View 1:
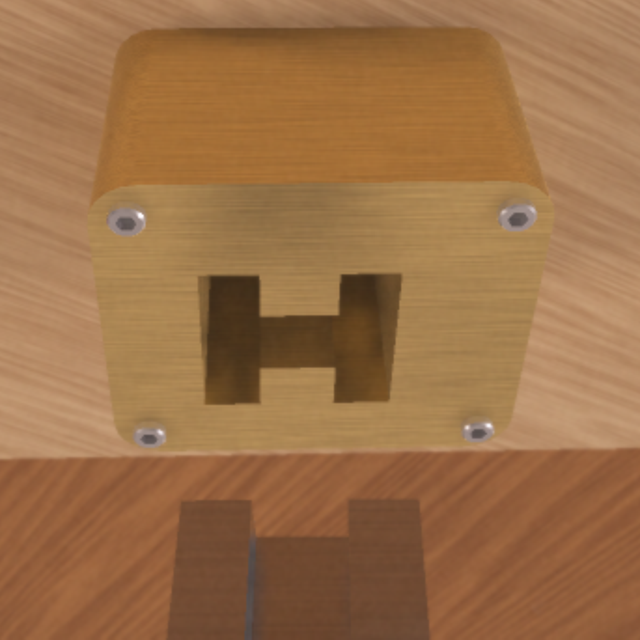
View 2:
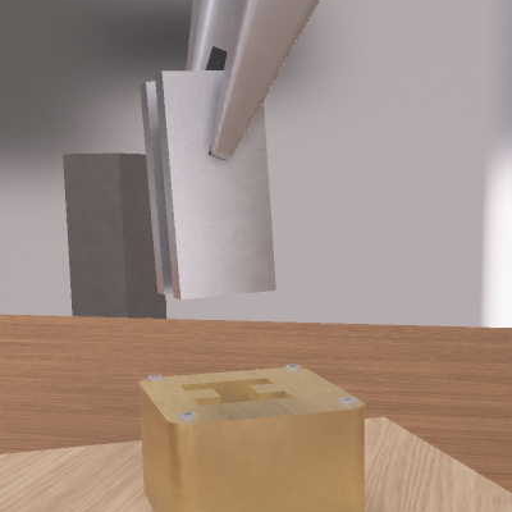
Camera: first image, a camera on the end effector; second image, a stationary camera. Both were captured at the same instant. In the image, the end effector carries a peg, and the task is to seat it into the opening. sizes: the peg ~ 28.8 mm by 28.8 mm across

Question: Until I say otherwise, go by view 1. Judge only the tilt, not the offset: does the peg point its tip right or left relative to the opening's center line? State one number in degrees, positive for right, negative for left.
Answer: +3

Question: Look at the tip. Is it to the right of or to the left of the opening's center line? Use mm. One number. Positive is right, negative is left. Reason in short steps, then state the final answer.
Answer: Tip at (304, 560), opening at (298, 342)
Gap along the axis ≈ 31.1 mm
Pushed straight in, it lands at (296, 365)
Its miss has a component of 3.1 px left
Scale that way ≈ 6.65 px/mm
Offset = 3.1 / 6.65 = 0.5 mm
Answer: -0.5

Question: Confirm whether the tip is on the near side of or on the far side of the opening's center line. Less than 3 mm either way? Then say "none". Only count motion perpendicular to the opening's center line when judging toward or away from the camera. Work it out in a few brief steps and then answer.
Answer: View 1: tip at (304, 560), opening at (298, 342)
View 2: tip at (215, 291), opening at (235, 390)
Let g be the gap along the axis, d the offset away from view 1's camera, and s the offset to the right in view 1
s ≈ -0.5 mm
In view 1 it looks 27.3 mm out along the axis: 0.77 g + 0.64 d = 27.3
In view 2 it looks -5.2 mm across the axis (right is positive): -0.96 d + 0.28 s = -5.2
Solving: g = 31.1 mm, d = 5.3 mm
Answer: far side

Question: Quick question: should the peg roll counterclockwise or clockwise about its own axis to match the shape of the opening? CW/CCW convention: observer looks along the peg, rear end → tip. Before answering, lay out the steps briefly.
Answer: Across its tip, its midline runs from (193, 560) to (416, 559)
Matched to the opening, that would run from (192, 557) to (415, 562)
So it's rolled about 3° counterclockwise
Answer: clockwise

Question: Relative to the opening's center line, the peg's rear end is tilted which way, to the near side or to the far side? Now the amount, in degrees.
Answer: far side, 2°
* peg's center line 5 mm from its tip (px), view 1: (303, 598)
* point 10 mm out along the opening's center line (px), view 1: (300, 398)
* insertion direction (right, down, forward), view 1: [-0.03, -0.60, 0.80]
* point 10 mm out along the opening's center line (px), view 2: (234, 359)
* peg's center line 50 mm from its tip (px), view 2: (202, 122)
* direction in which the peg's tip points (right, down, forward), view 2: [0.06, 0.98, 0.16]
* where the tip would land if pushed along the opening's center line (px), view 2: (218, 392)

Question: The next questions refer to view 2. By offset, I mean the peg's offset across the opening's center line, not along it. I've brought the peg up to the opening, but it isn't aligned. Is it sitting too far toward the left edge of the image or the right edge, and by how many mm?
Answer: The left edge, 5.2 mm

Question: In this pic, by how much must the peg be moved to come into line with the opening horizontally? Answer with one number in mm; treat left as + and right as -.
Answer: -5.2 mm
